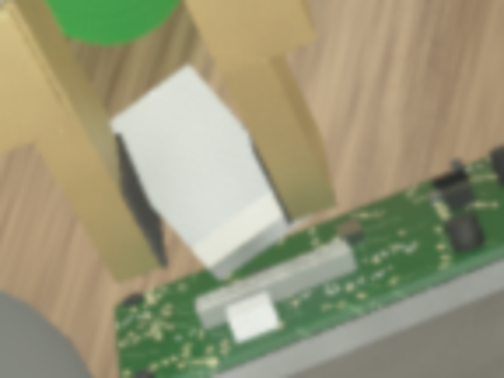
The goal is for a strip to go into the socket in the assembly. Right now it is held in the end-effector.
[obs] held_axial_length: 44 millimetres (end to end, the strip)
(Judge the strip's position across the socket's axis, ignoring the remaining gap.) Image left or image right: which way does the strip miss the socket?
Image right

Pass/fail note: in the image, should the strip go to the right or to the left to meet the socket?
To the left

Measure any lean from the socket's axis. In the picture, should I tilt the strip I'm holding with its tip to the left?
Yes
